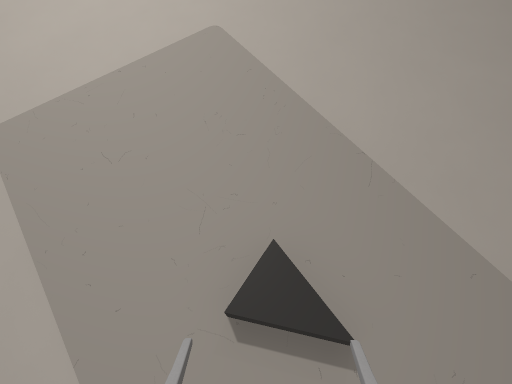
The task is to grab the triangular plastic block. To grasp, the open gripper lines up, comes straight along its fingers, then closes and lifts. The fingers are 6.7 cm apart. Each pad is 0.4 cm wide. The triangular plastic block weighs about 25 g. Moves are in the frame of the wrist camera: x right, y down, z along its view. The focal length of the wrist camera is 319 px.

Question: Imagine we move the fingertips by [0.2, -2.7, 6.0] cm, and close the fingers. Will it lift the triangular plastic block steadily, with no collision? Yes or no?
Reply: No

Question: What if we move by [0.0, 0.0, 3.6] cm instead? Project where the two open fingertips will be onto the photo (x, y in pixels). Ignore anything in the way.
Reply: [205, 309] and [330, 310]

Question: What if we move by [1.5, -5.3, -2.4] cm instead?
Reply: [222, 221] and [415, 220]

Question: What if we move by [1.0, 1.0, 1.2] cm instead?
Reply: [219, 350] and [364, 352]

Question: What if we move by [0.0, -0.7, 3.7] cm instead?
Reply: [205, 296] and [329, 297]

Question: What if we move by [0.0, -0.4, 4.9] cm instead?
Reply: [209, 294] and [325, 295]
